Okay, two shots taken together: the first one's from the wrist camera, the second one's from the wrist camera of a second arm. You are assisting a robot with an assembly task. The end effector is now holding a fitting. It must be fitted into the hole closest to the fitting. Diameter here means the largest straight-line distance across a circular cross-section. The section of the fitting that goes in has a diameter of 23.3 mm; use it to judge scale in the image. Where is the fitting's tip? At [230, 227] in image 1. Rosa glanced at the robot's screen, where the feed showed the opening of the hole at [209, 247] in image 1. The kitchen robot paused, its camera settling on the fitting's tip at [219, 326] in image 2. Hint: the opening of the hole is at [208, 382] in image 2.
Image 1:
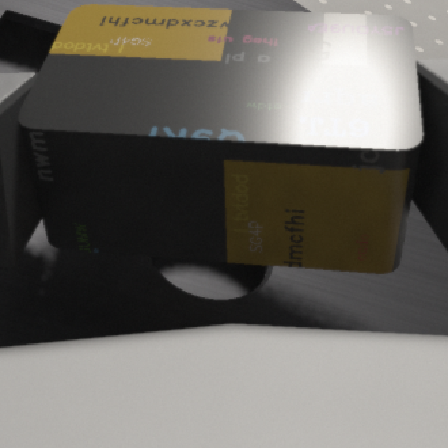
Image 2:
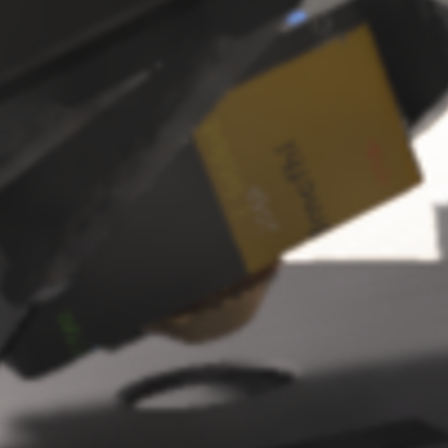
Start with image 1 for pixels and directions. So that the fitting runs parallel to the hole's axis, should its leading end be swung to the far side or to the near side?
near side
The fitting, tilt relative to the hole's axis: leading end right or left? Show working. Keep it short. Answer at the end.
Leading end at [230, 227]
30 mm back along its center line: [226, 95]
If it were straight, that would be at [277, 98]
The difference has a component of 48.9 px left
At about 6.25 px/mm, that's 48.9 / 6.25 = 7.8 mm
Its top leans asin(7.8 / 30) = 15° that way, so its leading end points right
Answer: right
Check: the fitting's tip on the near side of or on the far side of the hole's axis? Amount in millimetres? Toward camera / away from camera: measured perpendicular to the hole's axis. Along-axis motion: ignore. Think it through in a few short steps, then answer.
Image 1: leading end at [230, 227], hole at [209, 247]
Image 2: leading end at [219, 326], hole at [208, 382]
Let g be the gap along the axis, d the offset away from image 1's camera, and s the offset to the right in image 1
s ≈ 2.3 mm
In image 1 it looks 4.7 mm out along the axis: 0.71 g + 0.7 d - 0.01 s = 4.7
In image 2 it looks 7.2 mm out along the axis: 0.98 g + 0.21 d + 0.04 s = 7.2
Solving: g = 7.4 mm, d = -0.8 mm
Answer: near side, 0.8 mm
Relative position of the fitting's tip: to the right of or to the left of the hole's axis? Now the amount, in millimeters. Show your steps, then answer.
Leading end at [230, 227], hole at [209, 247]
Gap along the axis ≈ 7.5 mm
Pushed straight in, it lands at [220, 254]
Its miss has a component of 12.4 px right
Scale that way ≈ 5.27 px/mm
Offset = 12.4 / 5.27 = 2.4 mm
Answer: right, 2.4 mm
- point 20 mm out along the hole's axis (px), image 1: [236, 170]
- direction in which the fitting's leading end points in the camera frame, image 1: [0.04, 0.75, 0.66]
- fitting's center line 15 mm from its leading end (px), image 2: [176, 223]
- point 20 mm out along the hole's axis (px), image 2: [187, 234]
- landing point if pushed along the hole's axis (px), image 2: [226, 380]
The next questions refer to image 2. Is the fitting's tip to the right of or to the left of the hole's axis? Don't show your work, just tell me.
right
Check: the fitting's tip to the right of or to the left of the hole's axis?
right
